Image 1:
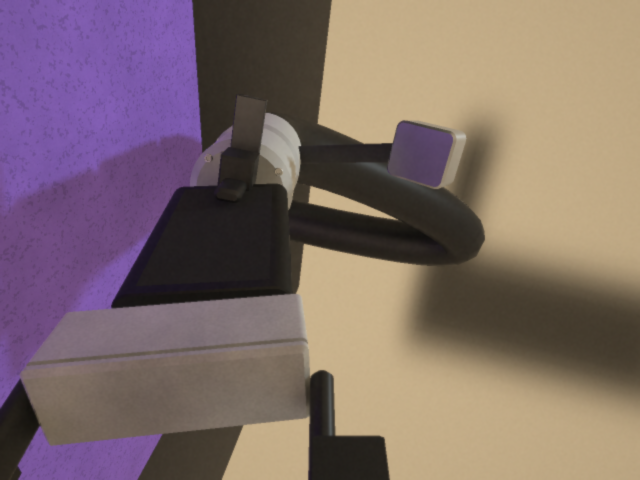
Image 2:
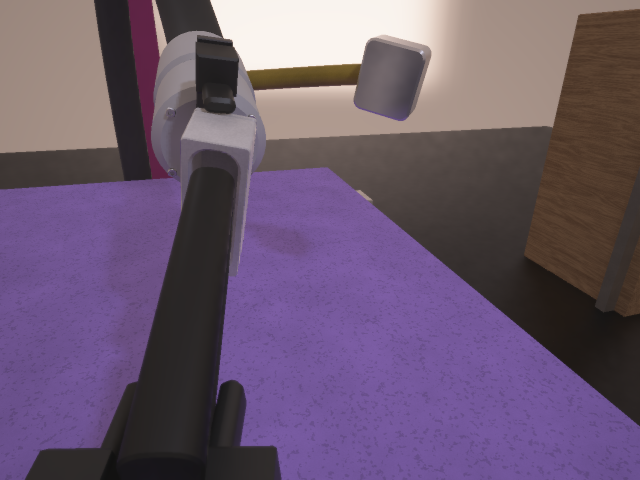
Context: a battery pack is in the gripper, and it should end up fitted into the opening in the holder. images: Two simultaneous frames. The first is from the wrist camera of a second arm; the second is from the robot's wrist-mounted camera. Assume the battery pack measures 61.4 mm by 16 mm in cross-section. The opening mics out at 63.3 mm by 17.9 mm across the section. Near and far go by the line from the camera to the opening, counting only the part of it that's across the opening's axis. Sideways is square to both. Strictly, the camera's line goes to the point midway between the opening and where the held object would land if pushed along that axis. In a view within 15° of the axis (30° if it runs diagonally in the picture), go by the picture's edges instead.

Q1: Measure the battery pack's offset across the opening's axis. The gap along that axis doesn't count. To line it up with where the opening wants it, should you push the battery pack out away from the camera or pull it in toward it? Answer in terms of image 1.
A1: Push out

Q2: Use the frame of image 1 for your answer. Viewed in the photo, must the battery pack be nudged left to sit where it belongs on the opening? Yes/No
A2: Yes

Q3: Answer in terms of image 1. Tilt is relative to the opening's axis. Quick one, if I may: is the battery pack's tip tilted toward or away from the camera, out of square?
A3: Away
